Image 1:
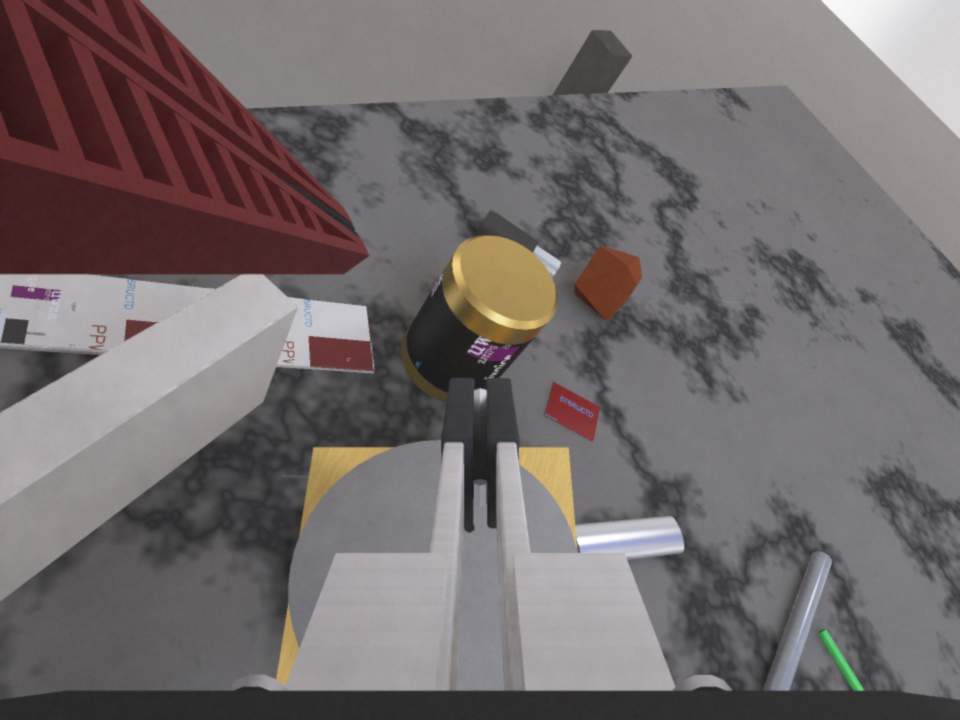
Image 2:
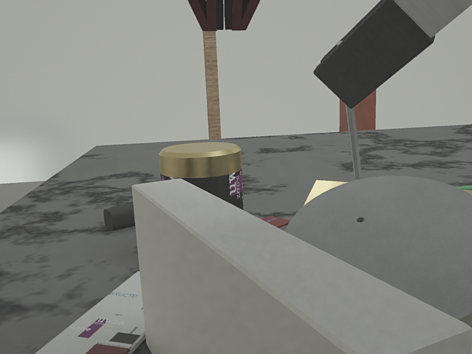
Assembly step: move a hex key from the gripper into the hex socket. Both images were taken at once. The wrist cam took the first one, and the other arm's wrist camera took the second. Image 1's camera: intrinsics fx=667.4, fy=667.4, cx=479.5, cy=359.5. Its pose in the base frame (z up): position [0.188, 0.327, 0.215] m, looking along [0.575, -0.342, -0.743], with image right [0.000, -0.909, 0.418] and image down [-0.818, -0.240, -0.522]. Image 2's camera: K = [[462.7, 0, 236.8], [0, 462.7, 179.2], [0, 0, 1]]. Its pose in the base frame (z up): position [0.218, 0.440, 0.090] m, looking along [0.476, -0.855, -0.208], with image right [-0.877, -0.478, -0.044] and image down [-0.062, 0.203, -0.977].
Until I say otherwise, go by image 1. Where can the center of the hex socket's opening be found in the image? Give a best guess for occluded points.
[469, 527]
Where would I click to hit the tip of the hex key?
[480, 502]
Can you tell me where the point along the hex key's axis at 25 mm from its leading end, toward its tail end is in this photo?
[480, 463]
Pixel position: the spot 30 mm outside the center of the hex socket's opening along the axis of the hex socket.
[467, 487]
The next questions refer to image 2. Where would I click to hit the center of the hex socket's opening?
[360, 219]
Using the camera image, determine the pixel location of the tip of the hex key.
[358, 177]
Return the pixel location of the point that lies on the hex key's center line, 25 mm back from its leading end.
[352, 125]
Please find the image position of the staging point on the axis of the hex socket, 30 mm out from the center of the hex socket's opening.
[353, 163]
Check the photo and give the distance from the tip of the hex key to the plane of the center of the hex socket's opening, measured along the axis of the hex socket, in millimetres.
20.3
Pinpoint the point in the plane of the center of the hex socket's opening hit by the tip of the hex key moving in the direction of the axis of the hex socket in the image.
[362, 214]
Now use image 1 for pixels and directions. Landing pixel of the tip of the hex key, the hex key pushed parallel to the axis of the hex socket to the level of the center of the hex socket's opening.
[480, 528]
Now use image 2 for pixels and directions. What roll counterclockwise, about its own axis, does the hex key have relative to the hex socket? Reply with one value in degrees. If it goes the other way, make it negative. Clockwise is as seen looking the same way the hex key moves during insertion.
0
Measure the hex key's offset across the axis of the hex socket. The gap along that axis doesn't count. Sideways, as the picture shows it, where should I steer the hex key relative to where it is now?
Further left
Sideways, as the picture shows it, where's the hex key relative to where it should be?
Too far right
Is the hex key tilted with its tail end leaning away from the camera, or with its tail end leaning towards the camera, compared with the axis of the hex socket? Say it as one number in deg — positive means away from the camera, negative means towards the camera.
0
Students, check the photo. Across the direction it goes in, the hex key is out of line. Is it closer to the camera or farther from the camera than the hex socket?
Farther
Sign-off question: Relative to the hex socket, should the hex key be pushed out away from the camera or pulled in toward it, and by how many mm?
In toward the camera, 3.2 mm
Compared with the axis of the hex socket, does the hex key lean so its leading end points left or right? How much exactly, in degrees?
0°
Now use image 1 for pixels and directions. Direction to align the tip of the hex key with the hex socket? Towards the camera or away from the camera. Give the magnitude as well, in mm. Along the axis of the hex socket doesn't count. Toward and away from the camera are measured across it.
0.3 mm away
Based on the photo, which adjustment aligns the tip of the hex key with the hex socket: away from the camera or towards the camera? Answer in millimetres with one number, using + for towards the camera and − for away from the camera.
-0.3
